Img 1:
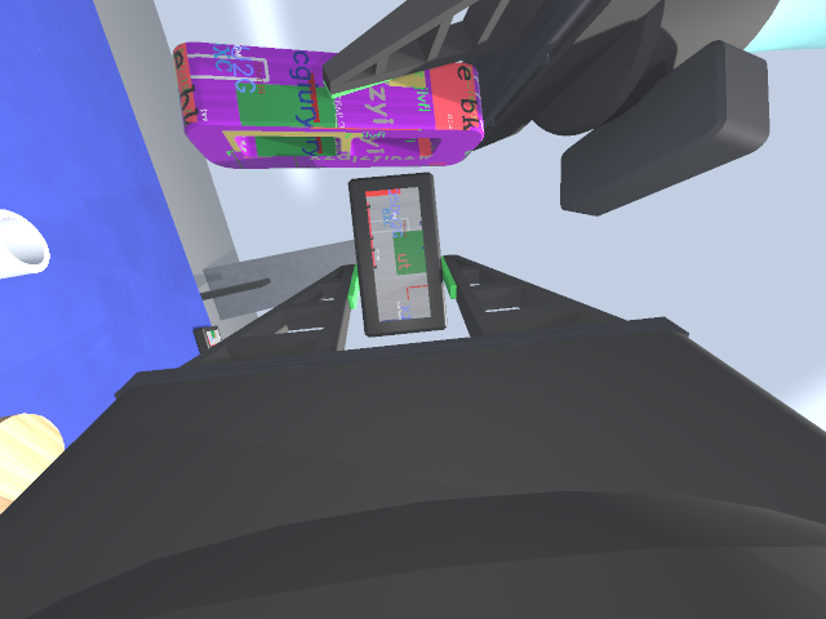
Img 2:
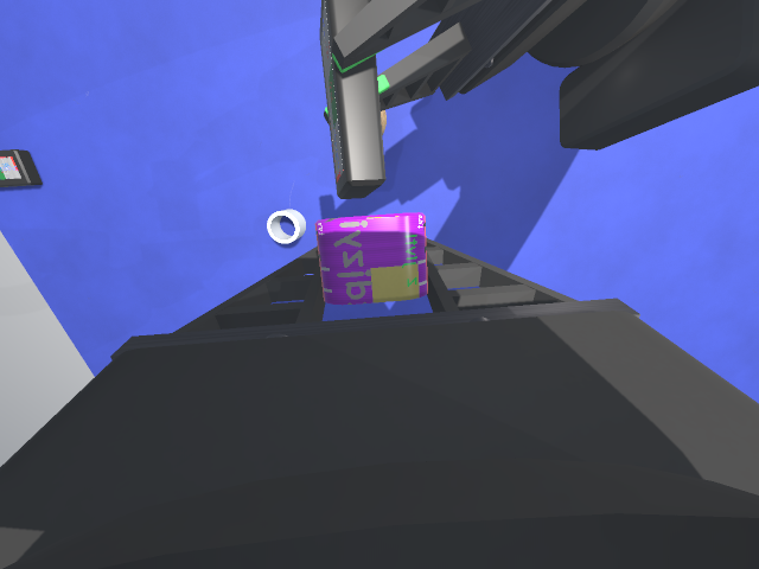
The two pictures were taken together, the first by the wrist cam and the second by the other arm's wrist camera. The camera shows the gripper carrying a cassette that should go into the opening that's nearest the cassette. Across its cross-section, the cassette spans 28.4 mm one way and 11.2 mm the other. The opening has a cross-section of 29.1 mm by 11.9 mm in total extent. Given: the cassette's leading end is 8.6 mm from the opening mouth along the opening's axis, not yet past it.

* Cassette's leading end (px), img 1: (390, 180)
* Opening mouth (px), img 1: (395, 147)
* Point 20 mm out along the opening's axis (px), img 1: (403, 208)
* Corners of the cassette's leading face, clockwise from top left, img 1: (351, 178), (429, 171), (427, 181), (355, 187)
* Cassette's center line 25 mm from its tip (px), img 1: (398, 253)
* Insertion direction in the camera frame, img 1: [-0.12, -0.99, -0.05]
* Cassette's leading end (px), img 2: (358, 193)
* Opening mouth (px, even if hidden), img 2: (376, 219)
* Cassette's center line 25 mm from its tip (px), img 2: (350, 107)
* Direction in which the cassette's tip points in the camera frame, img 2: [0.09, 0.98, 0.18]
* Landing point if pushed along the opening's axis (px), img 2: (361, 220)
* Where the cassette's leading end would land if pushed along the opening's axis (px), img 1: (387, 154)
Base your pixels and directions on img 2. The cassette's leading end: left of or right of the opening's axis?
Left
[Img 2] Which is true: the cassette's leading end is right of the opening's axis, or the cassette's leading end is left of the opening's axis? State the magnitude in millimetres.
4.9 mm left
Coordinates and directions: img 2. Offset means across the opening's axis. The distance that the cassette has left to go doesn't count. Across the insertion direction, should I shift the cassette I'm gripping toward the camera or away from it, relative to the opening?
I should shift it toward the camera.
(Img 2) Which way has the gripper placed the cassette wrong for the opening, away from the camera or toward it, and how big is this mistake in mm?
Away from the camera, 1.8 mm.
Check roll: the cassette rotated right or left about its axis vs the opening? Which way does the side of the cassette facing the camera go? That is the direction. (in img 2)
Right
